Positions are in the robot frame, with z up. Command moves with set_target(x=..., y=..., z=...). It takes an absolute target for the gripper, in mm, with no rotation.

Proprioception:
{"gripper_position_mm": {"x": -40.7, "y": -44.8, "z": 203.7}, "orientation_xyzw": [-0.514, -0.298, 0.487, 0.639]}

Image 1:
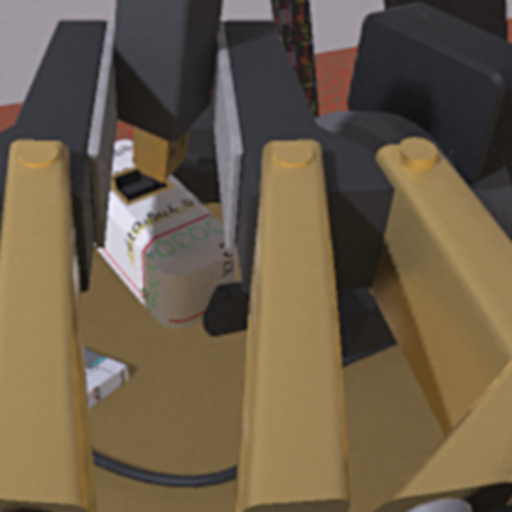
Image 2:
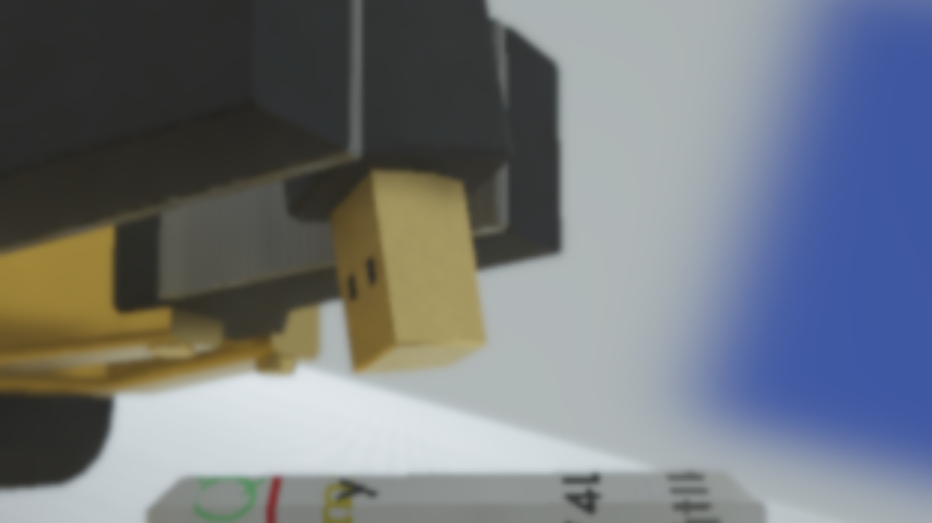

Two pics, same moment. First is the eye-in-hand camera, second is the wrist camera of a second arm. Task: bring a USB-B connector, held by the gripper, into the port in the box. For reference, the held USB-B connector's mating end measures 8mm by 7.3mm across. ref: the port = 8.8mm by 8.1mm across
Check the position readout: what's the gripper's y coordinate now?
-44.8

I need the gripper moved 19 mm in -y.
set_target(x=-40.7, y=-63.8, z=203.7)
